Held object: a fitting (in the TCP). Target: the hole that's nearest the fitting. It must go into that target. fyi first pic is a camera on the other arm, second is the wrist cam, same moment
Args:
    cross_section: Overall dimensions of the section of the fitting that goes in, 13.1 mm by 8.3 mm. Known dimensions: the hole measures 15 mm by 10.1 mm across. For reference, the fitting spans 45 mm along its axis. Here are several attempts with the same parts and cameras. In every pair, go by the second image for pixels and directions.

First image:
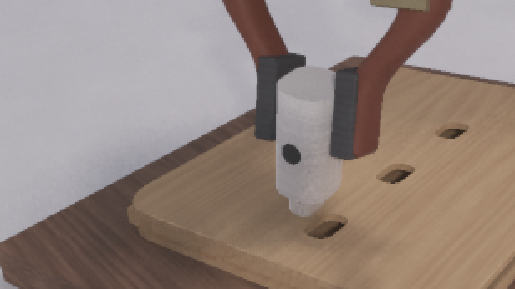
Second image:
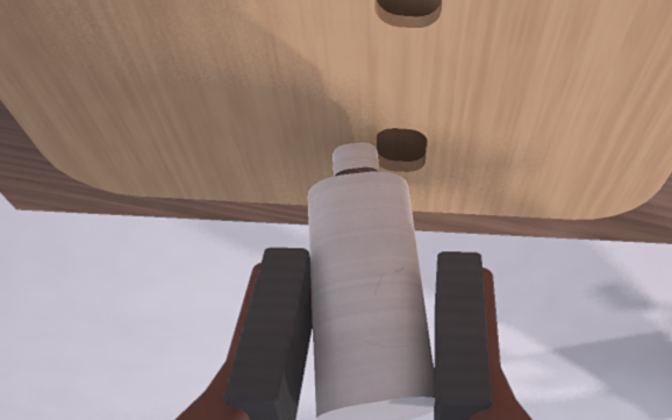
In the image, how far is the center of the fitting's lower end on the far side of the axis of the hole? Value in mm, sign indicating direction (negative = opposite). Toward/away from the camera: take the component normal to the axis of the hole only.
-1

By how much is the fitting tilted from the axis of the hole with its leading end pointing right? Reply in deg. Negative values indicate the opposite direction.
-10
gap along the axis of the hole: 4 mm

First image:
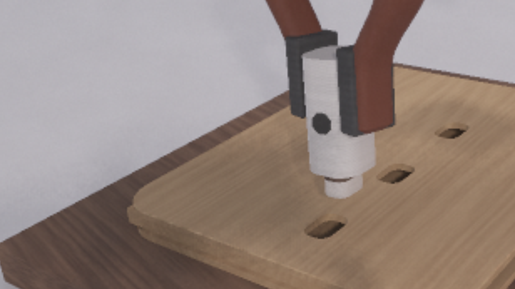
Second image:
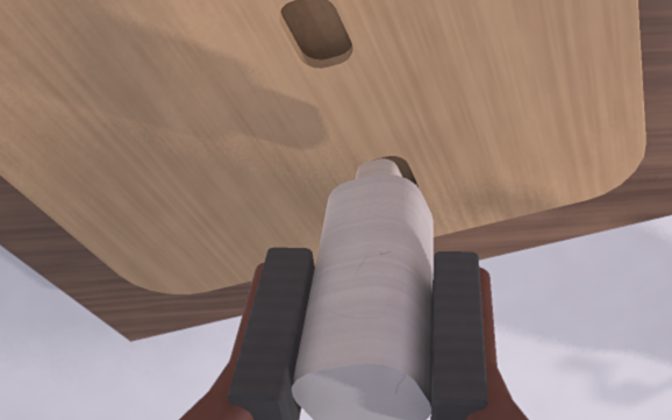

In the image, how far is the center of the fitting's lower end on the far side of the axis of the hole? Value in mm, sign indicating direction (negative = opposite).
-9

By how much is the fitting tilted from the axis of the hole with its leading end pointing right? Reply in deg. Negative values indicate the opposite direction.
5
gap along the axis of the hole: 9 mm

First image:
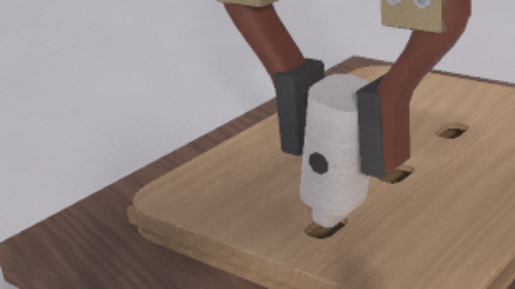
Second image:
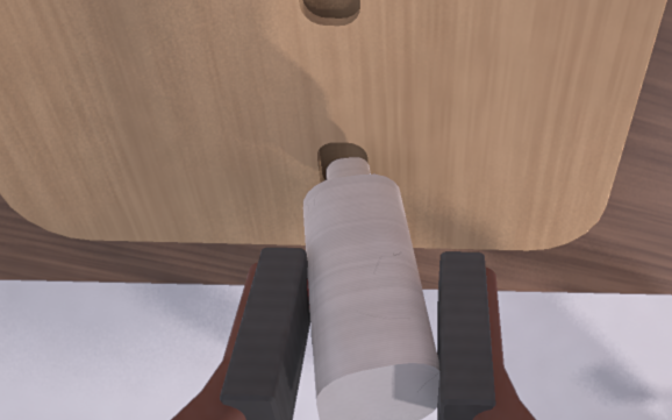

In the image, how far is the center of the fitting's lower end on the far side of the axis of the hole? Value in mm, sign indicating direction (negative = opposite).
-1

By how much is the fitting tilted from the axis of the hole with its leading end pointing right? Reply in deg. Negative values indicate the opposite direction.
-12
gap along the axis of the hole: 4 mm
